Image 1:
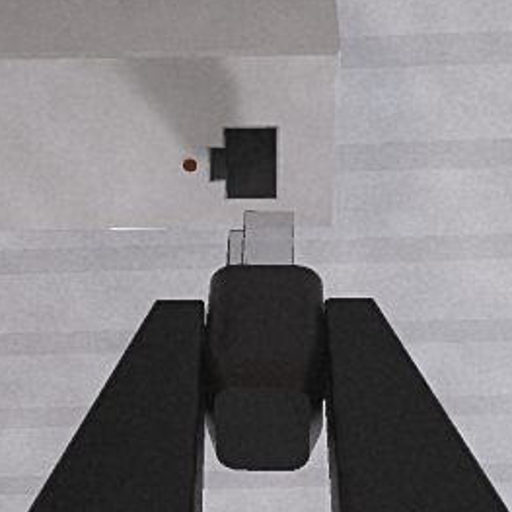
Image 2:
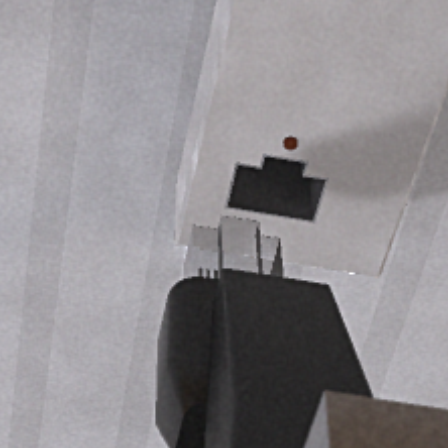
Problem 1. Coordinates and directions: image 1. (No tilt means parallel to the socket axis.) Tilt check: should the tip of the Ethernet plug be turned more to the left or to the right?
left
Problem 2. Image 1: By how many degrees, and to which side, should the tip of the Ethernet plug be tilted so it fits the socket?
2° to the left
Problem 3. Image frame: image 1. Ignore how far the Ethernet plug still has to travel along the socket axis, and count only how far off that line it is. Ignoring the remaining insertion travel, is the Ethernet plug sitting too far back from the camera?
Yes.
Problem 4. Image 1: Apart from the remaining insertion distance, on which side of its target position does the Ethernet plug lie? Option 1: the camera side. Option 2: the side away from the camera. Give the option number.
2
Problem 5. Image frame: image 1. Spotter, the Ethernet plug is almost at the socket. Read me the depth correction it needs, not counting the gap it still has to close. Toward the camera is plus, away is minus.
+5.7 mm
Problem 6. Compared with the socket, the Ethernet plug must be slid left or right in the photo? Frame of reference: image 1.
Left
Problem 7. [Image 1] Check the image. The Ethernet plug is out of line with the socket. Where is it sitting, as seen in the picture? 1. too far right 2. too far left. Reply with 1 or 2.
1
